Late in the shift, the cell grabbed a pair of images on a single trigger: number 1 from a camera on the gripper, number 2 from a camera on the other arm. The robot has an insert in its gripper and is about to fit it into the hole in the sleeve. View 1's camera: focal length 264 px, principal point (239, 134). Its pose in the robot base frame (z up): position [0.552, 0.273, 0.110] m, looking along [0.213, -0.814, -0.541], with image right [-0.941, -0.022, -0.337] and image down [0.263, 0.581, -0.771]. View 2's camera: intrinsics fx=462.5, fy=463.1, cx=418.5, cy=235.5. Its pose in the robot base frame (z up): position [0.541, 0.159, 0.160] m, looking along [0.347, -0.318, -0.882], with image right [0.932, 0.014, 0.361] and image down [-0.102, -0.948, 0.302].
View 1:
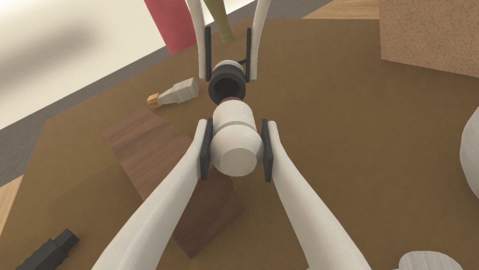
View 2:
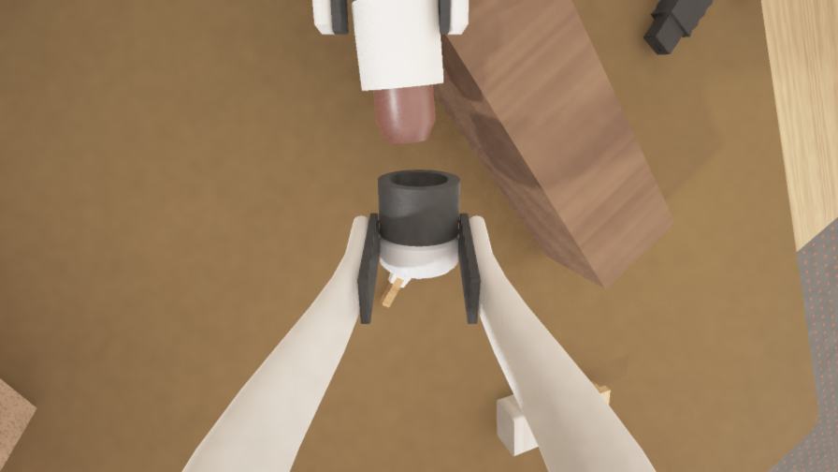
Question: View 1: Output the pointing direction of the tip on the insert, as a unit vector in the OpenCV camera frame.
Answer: [-0.08, -0.57, 0.82]
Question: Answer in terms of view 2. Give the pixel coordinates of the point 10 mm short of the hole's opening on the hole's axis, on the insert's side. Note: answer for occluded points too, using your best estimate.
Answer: (418, 140)
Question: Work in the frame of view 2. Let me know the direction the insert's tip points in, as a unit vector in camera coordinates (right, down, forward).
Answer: [0.09, 0.94, 0.33]
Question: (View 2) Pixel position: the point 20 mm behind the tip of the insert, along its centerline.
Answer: (400, 59)
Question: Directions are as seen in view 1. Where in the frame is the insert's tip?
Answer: (231, 105)
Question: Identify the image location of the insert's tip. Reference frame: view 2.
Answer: (408, 140)
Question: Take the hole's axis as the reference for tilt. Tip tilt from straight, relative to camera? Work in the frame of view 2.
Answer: 2° toward the camera.
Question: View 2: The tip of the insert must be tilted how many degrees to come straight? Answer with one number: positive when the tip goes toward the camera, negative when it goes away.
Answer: -2°
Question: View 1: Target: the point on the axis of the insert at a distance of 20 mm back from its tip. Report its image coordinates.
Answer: (233, 124)
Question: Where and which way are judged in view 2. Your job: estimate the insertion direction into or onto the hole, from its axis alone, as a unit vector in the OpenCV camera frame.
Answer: [0.00, 0.93, 0.36]
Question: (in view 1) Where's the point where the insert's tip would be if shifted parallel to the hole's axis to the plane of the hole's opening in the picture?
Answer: (231, 98)
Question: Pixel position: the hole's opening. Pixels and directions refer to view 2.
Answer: (418, 178)
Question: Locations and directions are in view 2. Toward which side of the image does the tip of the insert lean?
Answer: Right
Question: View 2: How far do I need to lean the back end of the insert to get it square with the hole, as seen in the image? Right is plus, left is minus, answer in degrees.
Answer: 5°
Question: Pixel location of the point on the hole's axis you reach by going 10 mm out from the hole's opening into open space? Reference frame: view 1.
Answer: (226, 98)
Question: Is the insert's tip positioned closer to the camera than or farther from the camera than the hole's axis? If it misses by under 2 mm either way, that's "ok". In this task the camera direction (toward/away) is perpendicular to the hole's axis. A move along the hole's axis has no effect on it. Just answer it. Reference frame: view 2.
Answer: Farther
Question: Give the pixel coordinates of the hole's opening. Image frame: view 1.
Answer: (227, 90)
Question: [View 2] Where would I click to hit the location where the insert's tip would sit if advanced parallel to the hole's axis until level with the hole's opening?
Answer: (408, 174)
